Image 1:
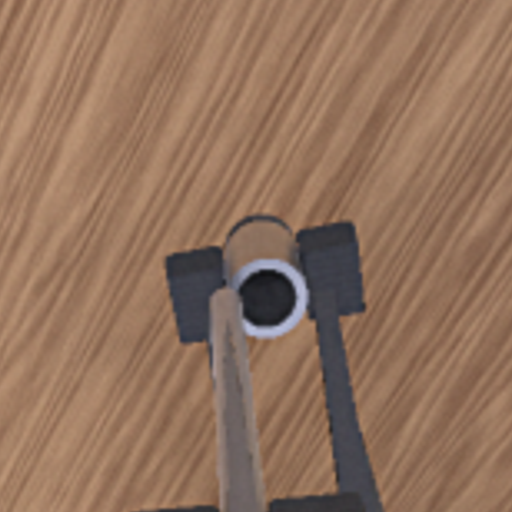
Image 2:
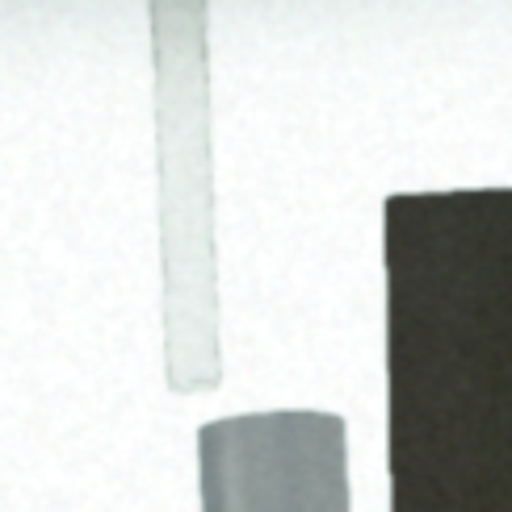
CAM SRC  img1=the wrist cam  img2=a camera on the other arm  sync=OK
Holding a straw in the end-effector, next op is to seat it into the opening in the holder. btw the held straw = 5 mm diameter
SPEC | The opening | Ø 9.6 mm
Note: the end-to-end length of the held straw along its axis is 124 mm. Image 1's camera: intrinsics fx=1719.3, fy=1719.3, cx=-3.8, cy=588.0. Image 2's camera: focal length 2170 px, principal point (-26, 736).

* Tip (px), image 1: (225, 303)
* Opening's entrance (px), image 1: (266, 298)
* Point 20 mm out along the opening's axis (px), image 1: (270, 330)
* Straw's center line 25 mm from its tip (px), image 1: (229, 345)
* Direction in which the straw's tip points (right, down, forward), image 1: [0.10, -0.39, 0.91]
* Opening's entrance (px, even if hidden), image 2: (271, 425)
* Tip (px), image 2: (194, 388)
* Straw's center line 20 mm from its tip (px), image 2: (184, 162)
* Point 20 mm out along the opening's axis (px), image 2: (258, 197)
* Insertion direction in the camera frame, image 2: [0.04, 1.00, -0.08]
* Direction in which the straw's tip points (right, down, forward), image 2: [0.03, 1.00, -0.07]
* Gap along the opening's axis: 4.1 mm
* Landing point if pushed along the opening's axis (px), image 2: (196, 434)
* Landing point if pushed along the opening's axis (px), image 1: (225, 297)
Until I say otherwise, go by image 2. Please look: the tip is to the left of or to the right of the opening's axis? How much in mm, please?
6.4 mm left
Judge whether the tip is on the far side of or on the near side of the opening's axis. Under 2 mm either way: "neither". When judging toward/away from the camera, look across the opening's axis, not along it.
neither
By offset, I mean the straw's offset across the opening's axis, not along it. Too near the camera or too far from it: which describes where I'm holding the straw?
Too far from it.
